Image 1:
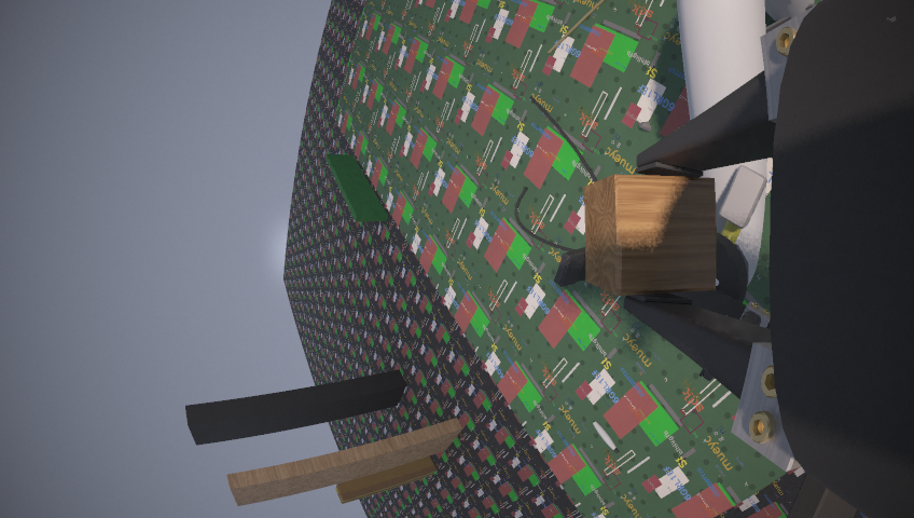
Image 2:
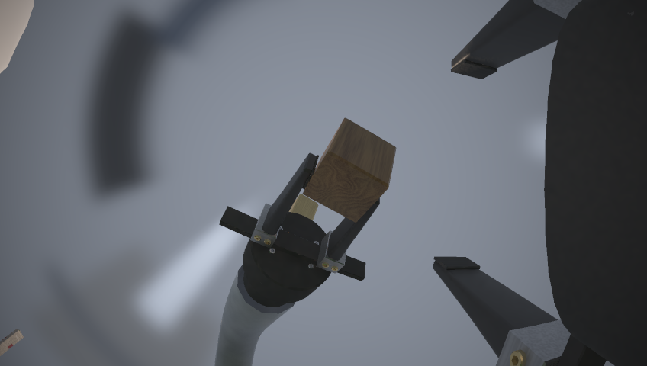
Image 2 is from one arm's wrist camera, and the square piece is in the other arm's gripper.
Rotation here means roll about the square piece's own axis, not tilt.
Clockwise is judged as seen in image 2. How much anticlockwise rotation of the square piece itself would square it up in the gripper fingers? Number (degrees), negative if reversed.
+7

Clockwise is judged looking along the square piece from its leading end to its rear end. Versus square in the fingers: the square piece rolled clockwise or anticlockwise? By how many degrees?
Clockwise, 7 degrees

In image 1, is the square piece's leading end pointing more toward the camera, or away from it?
Away
